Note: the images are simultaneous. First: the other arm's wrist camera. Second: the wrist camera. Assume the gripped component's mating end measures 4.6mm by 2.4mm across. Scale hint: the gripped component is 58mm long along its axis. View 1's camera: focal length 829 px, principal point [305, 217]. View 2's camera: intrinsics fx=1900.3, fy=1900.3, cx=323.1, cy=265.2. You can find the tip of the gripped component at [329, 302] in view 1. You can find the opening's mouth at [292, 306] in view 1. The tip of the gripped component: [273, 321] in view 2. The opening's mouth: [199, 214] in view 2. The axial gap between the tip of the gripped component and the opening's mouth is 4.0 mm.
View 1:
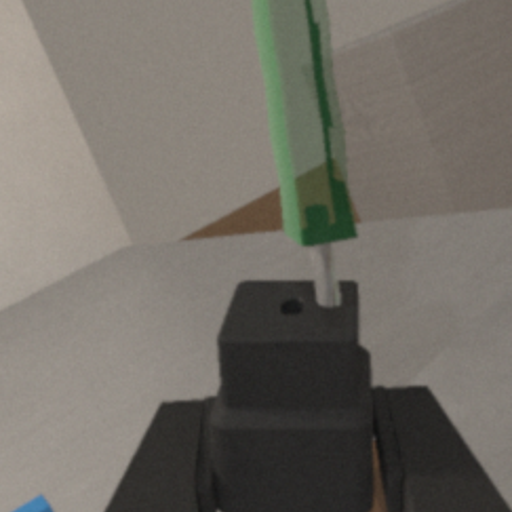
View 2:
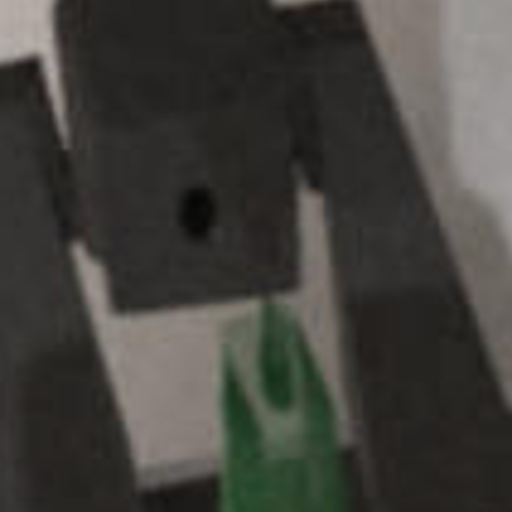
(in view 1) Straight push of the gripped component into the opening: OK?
No. Swing the gripped component's tail end 6° right and 7° to the near side, pivoting on its leading end. Turn it 17° clockwise, as seen from its tail end. Move the gripped component 4 mm left and 9 mm to the far side. Then guide it straight in.
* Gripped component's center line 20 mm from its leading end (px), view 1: [303, 120]
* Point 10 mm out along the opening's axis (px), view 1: [289, 227]
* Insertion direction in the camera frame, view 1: [0.03, 0.96, 0.29]
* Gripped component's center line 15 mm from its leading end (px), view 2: [280, 419]
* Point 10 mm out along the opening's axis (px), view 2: [216, 284]
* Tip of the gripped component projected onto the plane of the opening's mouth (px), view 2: [265, 293]
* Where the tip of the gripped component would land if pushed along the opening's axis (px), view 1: [330, 335]
